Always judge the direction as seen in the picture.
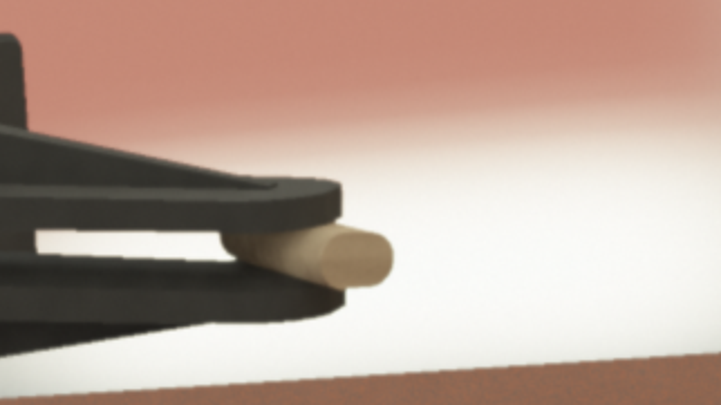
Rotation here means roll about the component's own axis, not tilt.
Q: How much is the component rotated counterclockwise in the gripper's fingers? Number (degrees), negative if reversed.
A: -5

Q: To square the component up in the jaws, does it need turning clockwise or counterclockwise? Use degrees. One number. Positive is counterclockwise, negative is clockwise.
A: 5
